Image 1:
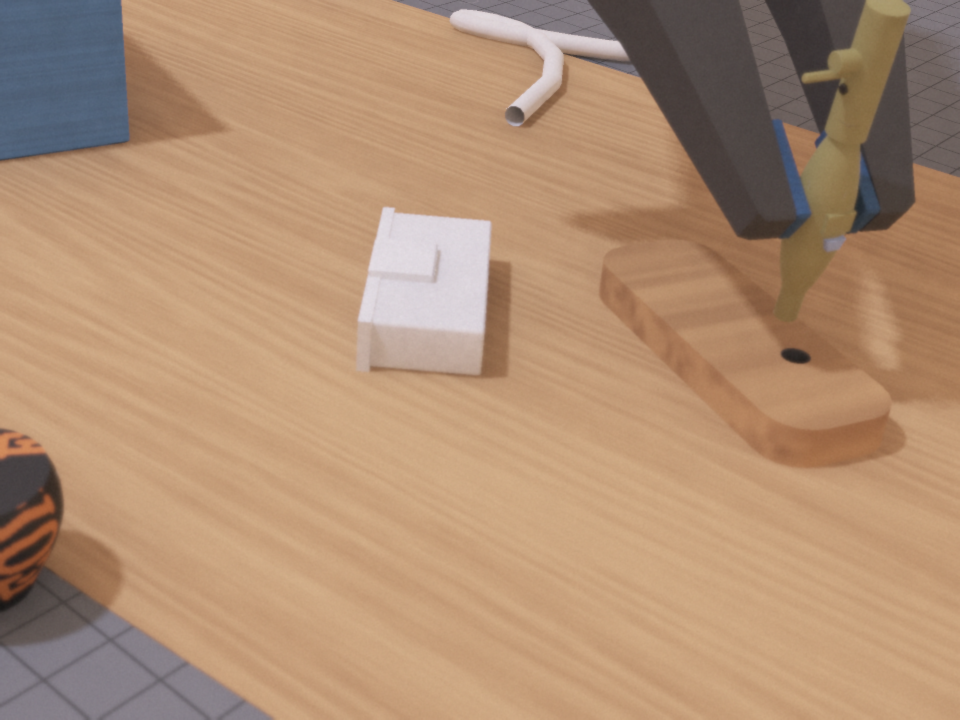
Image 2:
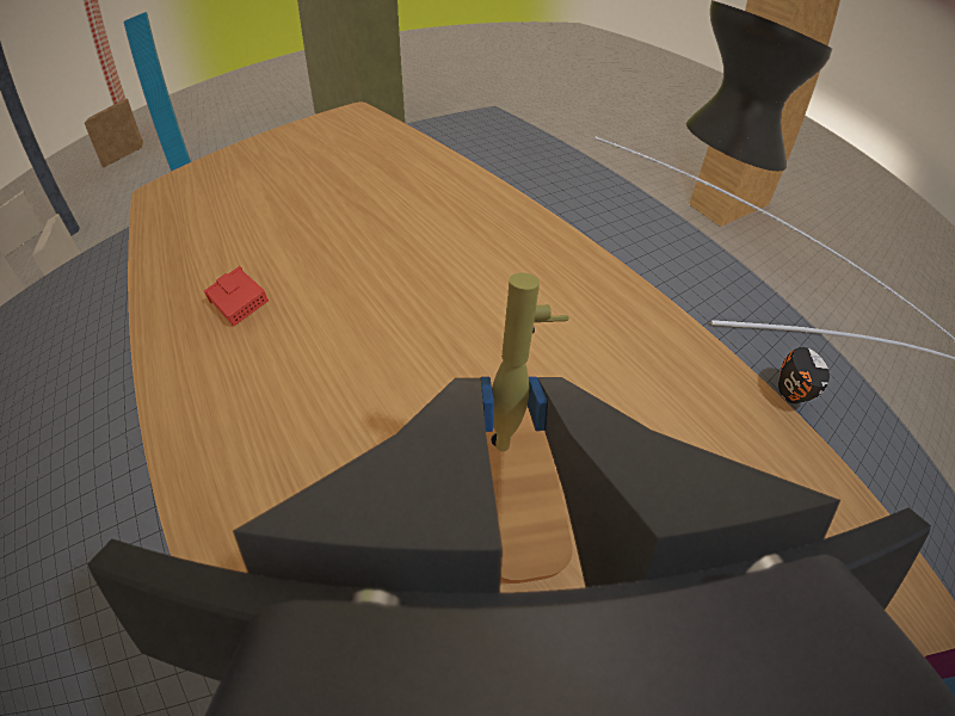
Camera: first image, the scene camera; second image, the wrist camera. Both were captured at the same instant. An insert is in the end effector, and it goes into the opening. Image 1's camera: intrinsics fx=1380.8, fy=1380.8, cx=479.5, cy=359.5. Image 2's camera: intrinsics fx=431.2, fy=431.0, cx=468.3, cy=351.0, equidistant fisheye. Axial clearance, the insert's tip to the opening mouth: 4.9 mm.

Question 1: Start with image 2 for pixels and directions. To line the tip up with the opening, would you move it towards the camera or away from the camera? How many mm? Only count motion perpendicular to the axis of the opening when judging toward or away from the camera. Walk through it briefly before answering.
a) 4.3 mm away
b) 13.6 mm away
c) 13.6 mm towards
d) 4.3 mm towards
Image 2: tip at (502, 446), opening at (499, 439)
Image 1: tip at (785, 314), opening at (795, 355)
Let g be the gap along the axis, d the offset away from image 2's camera, and s the offset to the right in image 2
s ≈ 1.3 mm
In image 2 it looks -1.6 mm out along the axis: 0.46 g + 0.89 d - 0.01 s = -1.6
In image 1 it looks 5.9 mm out along the axis: 0.87 g - 0.44 d - 0.21 s = 5.9
Solving: g = 4.9 mm, d = -4.3 mm
Final answer: a

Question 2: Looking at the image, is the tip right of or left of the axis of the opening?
right

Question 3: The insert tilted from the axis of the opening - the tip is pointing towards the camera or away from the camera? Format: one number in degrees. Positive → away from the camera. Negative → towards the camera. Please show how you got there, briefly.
Tip at (502, 446)
50 mm back along its center line: (522, 294)
If it were straight, that would be at (522, 323)
The difference has a component of 31.5 px away from the camera
At about 3.75 px/mm, that's 31.5 / 3.75 = 8.4 mm
Its top leans asin(8.4 / 50) = 10° that way, so its tip points towards the camera
Final answer: -10

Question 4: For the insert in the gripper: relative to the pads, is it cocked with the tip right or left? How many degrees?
1° left

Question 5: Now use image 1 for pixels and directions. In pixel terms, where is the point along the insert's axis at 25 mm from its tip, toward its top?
(829, 182)

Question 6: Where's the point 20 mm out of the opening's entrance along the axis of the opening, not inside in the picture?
(822, 241)

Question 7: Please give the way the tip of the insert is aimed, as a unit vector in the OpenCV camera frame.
[-0.11, 0.75, 0.66]

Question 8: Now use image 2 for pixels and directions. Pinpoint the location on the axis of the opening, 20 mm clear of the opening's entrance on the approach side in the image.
(504, 404)

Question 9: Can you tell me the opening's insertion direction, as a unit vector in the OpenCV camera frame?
[-0.01, 0.62, 0.78]

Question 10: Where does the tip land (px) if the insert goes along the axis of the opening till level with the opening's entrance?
(501, 453)

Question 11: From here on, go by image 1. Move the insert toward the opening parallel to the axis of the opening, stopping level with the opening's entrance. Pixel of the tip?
(779, 341)

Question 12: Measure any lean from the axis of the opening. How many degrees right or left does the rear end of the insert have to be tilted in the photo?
5° left.
